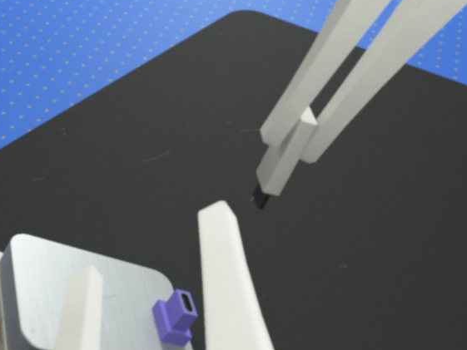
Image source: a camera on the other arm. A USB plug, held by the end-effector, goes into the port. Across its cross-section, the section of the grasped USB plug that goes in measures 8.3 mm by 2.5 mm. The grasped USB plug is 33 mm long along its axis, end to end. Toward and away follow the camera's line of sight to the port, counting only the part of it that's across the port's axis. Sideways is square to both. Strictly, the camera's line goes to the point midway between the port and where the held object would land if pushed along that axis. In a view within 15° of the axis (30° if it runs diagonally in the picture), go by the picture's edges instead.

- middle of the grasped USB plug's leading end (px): (257, 201)
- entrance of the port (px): (186, 302)
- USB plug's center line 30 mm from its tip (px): (300, 121)
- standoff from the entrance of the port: 0.0452 m
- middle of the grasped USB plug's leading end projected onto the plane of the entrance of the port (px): (183, 300)
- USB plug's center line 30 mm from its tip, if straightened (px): (314, 126)
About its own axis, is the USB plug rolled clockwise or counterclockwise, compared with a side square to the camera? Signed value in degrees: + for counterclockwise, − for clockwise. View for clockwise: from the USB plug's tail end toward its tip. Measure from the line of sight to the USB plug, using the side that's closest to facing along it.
27
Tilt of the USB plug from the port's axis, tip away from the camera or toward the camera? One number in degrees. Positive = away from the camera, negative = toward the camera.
7
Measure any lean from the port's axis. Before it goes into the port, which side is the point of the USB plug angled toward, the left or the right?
It's angled toward the right.
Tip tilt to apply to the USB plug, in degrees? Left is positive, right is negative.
+8°
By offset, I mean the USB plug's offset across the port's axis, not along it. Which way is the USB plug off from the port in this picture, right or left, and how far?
Left, 1.4 mm
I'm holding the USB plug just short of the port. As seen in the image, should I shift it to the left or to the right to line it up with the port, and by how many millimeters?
To the right, 1.4 mm
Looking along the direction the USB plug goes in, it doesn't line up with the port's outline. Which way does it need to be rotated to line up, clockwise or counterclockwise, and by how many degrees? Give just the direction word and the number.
counterclockwise 7
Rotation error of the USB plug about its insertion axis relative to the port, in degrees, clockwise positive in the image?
+7
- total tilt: 10 deg
